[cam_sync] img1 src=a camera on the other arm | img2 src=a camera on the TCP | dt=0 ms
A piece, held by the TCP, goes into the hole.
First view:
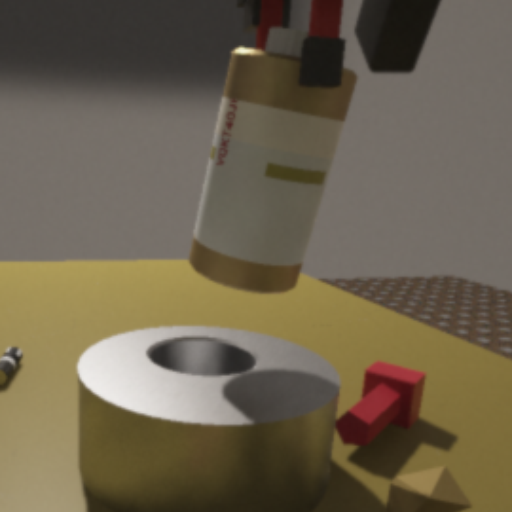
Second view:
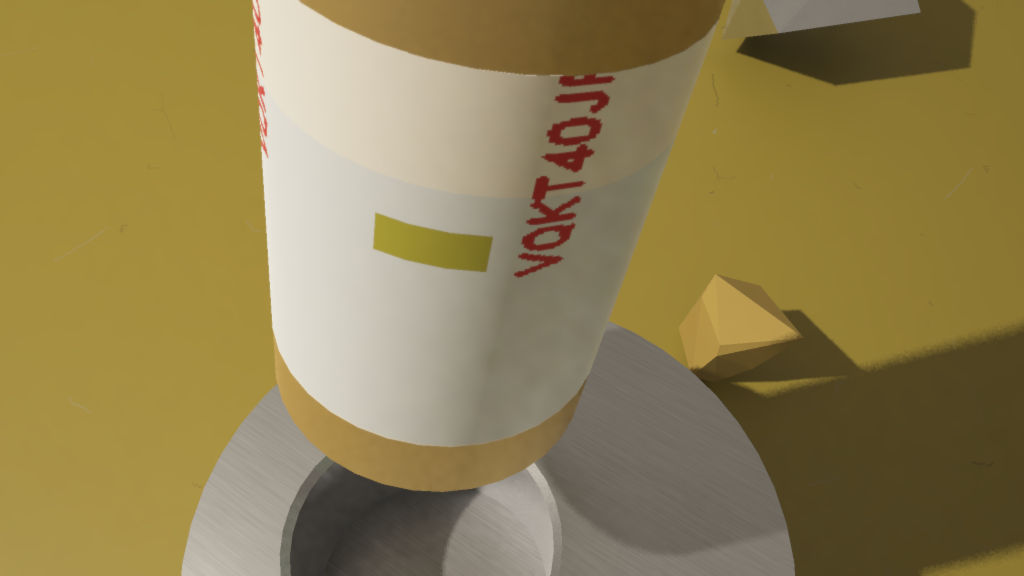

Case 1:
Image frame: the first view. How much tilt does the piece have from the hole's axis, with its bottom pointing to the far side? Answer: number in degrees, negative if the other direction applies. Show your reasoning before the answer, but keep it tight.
If it were straight, the piece would be seen about 79° from end-on
It's seen about 73° from end-on
Its top leans 79 - 73 = 6° to the near side, so its bottom points to the far side
Final answer: +6
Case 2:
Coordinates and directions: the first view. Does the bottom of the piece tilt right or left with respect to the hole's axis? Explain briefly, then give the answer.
Bottom at (241, 273)
50 mm back along its center line: (263, 187)
If it were straight, that would be at (247, 184)
The difference has a component of 15.0 px right
At about 1.85 px/mm, that's 15.0 / 1.85 = 8.1 mm
Its top leans asin(8.1 / 50) = 9° that way, so its bottom points left
Final answer: left
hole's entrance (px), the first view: (202, 354)
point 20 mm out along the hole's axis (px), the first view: (204, 322)
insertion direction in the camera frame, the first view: [-0.04, 0.97, 0.25]
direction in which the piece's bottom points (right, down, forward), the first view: [-0.18, 0.91, 0.38]
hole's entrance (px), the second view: (421, 538)
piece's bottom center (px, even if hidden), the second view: (431, 362)
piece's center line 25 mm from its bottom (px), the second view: (443, 280)
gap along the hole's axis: 50.7 mm
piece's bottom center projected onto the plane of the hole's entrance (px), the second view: (445, 465)
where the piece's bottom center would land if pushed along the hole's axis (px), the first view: (235, 356)
